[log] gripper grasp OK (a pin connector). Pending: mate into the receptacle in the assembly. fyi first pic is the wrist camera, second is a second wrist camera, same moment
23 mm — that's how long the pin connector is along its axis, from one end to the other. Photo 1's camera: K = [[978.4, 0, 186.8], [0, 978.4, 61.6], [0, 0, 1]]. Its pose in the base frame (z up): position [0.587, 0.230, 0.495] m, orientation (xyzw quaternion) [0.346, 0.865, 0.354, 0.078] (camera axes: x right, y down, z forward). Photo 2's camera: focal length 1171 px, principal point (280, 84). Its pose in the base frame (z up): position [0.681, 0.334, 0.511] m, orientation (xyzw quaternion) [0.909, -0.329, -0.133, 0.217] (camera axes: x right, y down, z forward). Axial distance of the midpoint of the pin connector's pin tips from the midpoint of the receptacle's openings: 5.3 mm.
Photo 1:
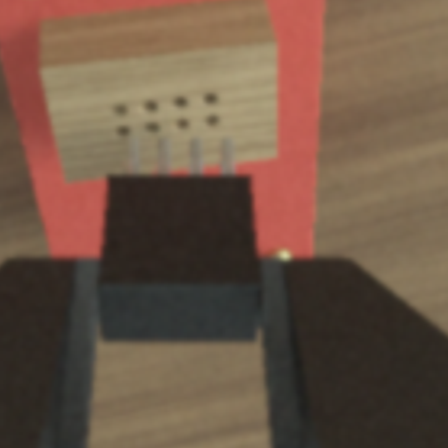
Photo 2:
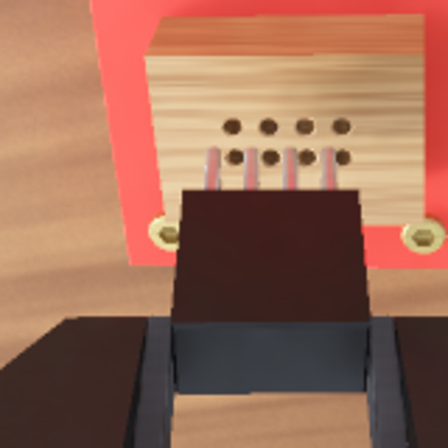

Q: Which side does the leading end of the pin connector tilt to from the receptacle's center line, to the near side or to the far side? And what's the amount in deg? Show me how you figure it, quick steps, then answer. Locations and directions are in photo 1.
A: If it were straight, the pin connector would be seen about 48° from end-on
It's seen about 41° from end-on
Its tail end leans 48 - 41 = 7° to the near side, so its leading end points to the far side
Answer: Far side, 7°
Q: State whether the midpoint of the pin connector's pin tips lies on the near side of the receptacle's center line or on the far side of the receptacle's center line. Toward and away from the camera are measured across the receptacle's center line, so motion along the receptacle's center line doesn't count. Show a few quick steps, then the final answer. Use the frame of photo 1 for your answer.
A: Photo 1: leading end at (179, 152), receptacle at (165, 116)
Photo 2: leading end at (271, 167), receptacle at (288, 143)
Let g be the gap along the axis, d the offset away from photo 1's camera, and s the offset to the right in photo 1
s ≈ 1.0 mm
In photo 1 it looks 4.3 mm out along the axis: 0.71 g + 0.7 d = 4.3
In photo 2 it looks 2.4 mm out along the axis: 0.53 g - 0.82 d + 0.19 s = 2.4
Solving: g = 5.3 mm, d = 0.7 mm
Answer: Far side
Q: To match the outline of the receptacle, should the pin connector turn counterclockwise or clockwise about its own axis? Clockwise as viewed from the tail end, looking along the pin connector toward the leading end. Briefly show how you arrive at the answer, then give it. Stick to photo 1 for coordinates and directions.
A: Across its leading end, its midline runs from (128, 152) to (231, 153)
Matched to the receptacle, that would run from (128, 155) to (231, 150)
So it's rolled about 4° clockwise
Answer: Counterclockwise
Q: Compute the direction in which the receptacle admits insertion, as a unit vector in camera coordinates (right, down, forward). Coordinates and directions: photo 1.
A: [-0.11, -0.67, 0.74]
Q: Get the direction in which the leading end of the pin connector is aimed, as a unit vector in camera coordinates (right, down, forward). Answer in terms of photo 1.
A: [-0.01, -0.58, 0.81]
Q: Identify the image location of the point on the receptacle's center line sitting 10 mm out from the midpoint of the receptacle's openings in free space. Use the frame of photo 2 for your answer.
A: (277, 202)
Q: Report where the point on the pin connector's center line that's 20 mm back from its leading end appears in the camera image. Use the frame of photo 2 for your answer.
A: (270, 329)
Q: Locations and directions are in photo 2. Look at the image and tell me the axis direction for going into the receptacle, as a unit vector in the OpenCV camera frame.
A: [0.10, -0.48, 0.87]
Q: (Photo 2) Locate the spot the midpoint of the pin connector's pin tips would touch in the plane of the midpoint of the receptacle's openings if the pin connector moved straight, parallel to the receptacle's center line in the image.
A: (276, 137)
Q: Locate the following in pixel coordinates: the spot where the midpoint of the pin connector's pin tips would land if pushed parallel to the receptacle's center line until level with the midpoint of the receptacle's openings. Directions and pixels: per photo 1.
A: (174, 119)
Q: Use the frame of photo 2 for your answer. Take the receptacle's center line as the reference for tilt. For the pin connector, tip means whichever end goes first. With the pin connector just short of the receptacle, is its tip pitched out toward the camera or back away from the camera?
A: Out toward the camera
